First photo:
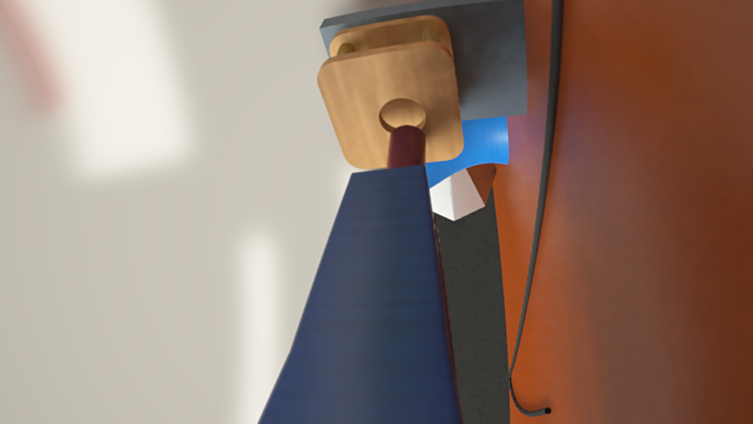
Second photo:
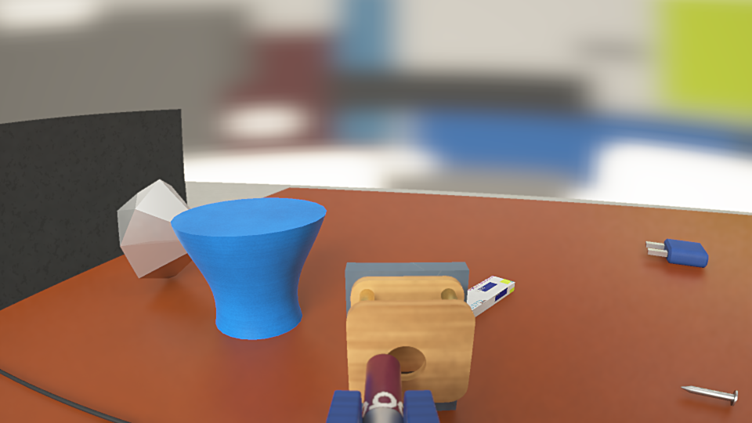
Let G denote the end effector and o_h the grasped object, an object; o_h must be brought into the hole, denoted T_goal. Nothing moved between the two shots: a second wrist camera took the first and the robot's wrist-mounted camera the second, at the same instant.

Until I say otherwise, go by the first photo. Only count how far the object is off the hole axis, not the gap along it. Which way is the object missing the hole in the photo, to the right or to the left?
It's missing it to the right.

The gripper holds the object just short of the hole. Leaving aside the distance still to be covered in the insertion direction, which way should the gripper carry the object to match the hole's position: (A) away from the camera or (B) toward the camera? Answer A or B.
B

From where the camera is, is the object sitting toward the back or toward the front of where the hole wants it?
back

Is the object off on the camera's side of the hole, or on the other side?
the other side
